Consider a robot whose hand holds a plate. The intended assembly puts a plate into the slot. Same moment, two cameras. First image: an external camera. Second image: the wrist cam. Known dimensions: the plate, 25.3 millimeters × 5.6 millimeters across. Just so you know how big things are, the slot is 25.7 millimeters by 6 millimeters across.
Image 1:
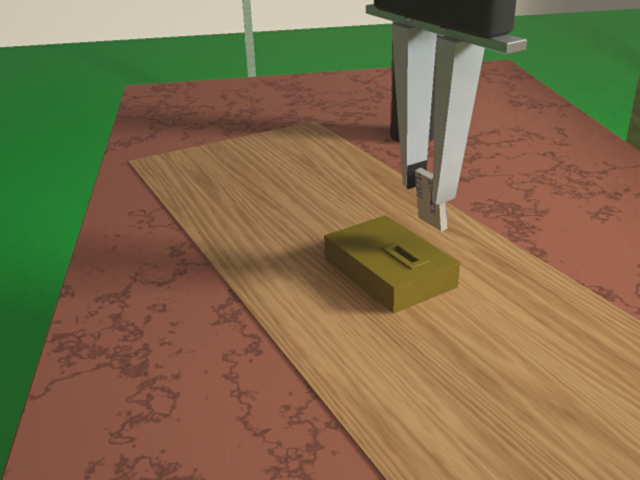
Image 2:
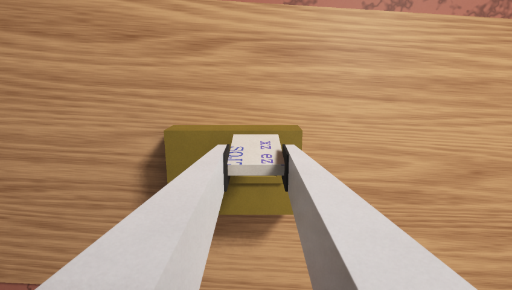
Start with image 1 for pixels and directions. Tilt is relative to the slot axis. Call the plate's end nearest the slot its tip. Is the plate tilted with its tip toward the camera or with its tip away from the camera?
It's tilted 5.4° with its tip away from the camera.
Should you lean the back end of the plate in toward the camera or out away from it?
away
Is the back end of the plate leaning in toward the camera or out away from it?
toward
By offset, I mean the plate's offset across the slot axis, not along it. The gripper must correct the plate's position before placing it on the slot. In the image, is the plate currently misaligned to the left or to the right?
To the right
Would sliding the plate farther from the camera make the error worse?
Yes
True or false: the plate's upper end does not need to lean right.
false
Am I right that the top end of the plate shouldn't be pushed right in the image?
No
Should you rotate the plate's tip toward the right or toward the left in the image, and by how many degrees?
Toward the left, 6.1°
